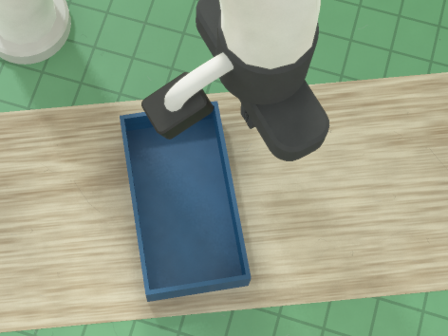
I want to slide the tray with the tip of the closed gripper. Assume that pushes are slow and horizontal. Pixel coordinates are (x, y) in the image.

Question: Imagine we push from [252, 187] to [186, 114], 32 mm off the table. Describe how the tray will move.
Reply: It slides, and turns counterclockwise by about 15° (seen from above).
